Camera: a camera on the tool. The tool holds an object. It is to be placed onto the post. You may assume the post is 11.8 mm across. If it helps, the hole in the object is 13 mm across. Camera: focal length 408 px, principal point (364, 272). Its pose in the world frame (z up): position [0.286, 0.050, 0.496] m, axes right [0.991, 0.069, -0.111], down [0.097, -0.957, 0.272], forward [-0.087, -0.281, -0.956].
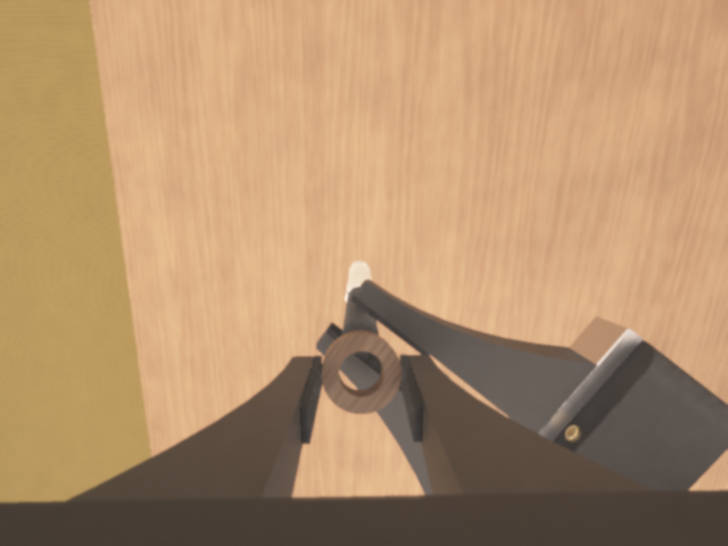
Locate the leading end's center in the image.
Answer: (360, 368)
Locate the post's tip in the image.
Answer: (360, 338)
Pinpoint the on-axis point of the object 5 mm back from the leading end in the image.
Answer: (361, 372)
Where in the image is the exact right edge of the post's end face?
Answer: (375, 338)
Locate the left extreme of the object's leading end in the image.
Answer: (322, 369)
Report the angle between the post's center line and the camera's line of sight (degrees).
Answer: 17.3 degrees
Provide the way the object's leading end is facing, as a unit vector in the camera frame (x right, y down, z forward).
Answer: [-0.07, 0.01, 1.00]
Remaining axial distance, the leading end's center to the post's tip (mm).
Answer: 5 mm
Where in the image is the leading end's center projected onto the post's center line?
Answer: (360, 343)
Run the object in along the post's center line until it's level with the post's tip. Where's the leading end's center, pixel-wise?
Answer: (360, 362)
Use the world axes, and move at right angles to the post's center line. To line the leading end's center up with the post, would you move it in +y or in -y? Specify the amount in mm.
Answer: +y, 8 mm
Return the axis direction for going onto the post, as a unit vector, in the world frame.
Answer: [-0.11, -0.14, -0.98]
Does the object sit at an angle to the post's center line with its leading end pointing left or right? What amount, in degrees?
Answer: Left, 3.6 degrees
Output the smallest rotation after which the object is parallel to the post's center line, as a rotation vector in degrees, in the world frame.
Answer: [9, -3, -1]
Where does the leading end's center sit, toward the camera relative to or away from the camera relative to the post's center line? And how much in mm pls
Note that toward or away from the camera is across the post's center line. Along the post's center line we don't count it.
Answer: Away, 8 mm
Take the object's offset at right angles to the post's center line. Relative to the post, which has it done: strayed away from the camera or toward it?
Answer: away
